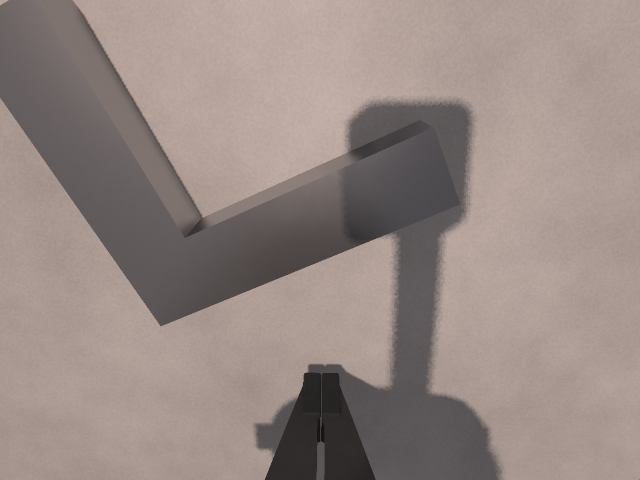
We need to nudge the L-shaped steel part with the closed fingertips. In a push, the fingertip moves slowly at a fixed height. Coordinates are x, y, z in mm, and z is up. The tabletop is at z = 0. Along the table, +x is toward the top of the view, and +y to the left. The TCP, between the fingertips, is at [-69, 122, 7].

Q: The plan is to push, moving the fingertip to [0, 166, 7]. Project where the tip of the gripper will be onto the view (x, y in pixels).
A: [170, 197]

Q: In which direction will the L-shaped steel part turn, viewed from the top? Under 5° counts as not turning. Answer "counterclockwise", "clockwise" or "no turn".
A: clockwise
